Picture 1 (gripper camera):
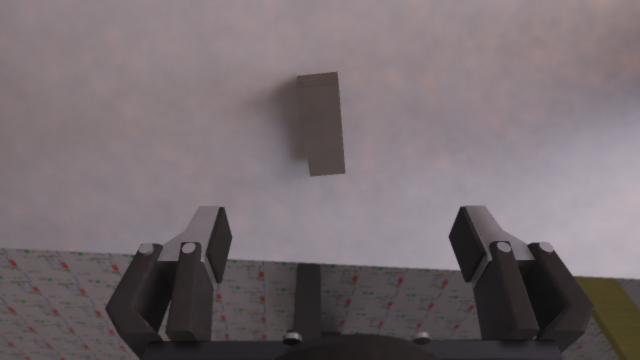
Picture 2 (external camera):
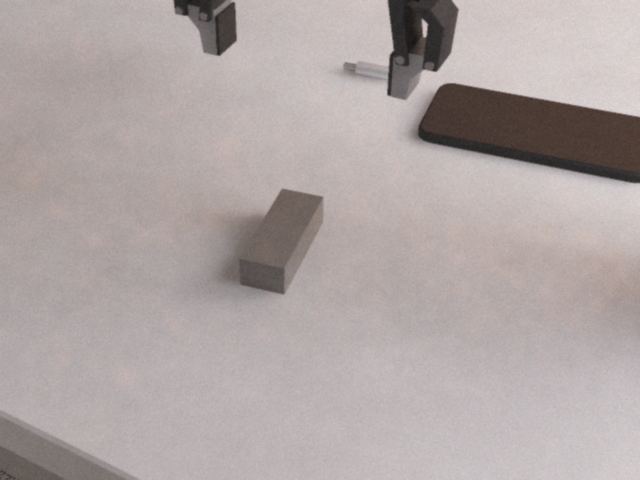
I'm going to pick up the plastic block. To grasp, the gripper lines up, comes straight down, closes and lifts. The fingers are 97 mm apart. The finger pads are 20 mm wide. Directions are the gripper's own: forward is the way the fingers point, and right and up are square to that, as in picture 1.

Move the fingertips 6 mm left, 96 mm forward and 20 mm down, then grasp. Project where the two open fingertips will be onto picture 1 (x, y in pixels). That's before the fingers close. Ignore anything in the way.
(252, 135) and (394, 135)

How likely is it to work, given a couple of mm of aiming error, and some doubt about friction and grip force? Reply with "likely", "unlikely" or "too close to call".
too close to call

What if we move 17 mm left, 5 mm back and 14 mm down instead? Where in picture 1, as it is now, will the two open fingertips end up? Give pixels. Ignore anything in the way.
(194, 252) and (411, 252)

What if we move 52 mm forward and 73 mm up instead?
(222, 4) and (462, 4)
